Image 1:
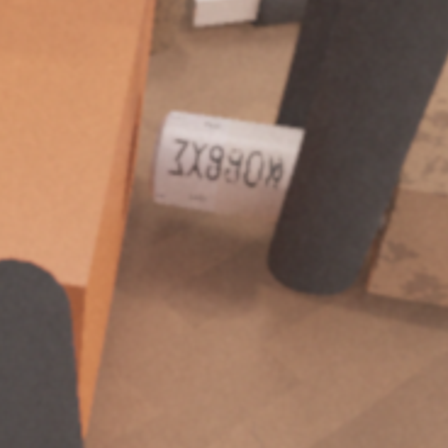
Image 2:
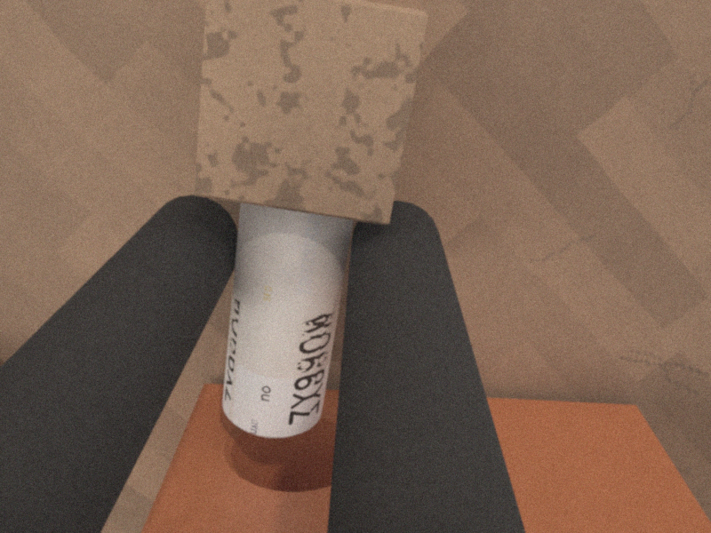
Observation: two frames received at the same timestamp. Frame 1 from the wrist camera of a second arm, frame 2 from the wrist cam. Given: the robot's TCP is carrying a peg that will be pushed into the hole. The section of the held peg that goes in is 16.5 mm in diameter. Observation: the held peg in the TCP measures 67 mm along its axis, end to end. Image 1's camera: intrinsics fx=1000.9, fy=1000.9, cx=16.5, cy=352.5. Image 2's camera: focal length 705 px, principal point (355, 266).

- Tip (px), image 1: (157, 156)
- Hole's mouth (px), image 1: (131, 156)
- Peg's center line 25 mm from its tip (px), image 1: (295, 177)
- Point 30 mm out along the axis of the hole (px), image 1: (301, 178)
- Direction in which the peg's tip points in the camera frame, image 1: [-0.95, -0.20, 0.24]
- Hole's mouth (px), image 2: (295, 444)
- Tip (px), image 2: (271, 410)
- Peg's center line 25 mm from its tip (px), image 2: (288, 278)
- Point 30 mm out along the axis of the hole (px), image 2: (298, 278)
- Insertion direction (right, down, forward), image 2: [-0.04, 0.93, 0.37]
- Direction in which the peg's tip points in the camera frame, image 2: [-0.15, 0.89, 0.42]
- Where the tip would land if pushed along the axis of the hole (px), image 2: (271, 433)
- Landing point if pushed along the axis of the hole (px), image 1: (133, 153)
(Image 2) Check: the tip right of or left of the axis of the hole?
Left
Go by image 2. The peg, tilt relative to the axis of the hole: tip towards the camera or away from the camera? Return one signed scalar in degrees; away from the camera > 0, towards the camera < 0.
+4
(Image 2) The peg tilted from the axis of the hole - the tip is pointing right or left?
Left
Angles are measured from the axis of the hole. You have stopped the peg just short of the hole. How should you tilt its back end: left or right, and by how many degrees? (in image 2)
Left, 6°
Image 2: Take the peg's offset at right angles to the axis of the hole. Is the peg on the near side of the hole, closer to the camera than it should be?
No
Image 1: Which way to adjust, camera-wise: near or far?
Near.
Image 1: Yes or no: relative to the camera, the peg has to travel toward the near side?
Yes
